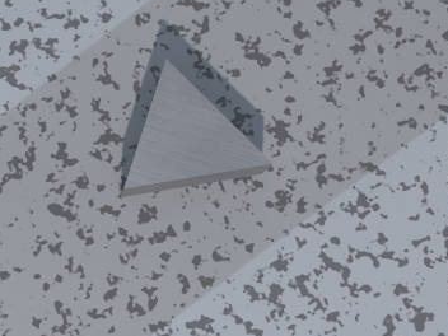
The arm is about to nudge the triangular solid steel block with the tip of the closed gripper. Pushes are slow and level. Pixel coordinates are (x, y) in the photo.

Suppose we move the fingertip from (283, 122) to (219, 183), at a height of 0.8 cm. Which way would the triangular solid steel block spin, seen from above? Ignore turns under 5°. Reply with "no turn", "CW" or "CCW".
CW
